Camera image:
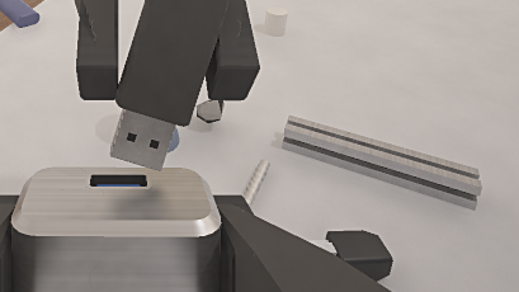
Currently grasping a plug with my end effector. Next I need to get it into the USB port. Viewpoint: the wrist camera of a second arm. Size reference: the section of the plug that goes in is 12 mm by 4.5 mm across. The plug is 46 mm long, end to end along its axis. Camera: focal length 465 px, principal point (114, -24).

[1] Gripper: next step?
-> Swing the plug's back end 17° left, pivoting on its leading end. Move the plug 4 mm left and 1 mm to the near side. Then slide it straight in.

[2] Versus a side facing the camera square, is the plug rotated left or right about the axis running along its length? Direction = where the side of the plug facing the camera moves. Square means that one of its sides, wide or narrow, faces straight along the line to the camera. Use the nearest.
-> right

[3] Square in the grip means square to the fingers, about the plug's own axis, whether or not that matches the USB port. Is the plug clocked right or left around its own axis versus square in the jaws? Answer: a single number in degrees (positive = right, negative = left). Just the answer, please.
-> 0
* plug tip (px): (135, 159)
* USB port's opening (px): (118, 180)
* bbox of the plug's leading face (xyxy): [109, 147, 161, 172]
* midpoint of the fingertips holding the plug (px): (165, 85)
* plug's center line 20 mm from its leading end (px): (161, 77)
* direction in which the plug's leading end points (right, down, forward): [-0.29, 0.95, 0.08]
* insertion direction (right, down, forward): [0.00, 1.00, 0.07]
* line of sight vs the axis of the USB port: 62°
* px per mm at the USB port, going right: 4.4
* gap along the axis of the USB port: 4 mm
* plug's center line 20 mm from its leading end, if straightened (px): (135, 73)
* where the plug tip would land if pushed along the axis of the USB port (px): (135, 178)
